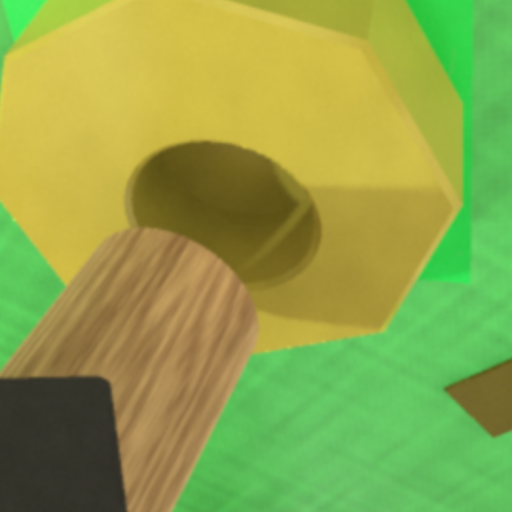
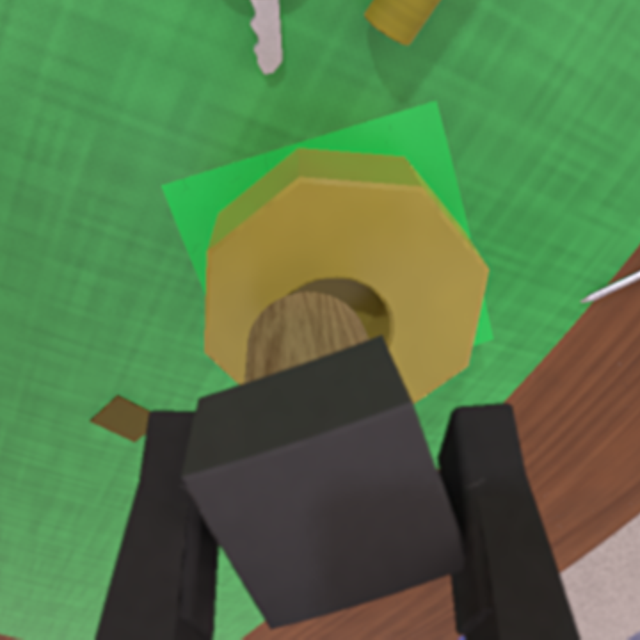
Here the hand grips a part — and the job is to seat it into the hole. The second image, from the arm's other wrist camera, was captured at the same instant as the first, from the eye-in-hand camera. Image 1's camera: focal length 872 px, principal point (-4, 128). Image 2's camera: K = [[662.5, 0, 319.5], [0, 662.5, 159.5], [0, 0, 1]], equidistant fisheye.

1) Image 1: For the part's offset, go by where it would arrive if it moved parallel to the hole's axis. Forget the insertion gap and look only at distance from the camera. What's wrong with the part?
Too far from the camera.

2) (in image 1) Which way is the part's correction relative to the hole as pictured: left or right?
Right

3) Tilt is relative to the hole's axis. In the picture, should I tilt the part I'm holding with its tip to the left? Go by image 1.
Yes

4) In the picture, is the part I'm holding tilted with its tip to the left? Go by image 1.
No

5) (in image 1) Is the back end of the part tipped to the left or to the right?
left
